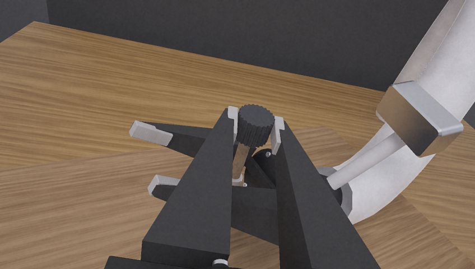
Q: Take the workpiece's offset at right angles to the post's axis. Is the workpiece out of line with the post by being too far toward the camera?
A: Yes
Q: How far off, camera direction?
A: 5.2 mm too close to the camera.
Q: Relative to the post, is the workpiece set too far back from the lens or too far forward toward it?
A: Too far forward toward the lens, 5.2 mm.
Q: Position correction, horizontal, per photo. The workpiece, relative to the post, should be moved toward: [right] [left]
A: Left
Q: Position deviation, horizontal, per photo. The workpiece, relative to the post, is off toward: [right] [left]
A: Right
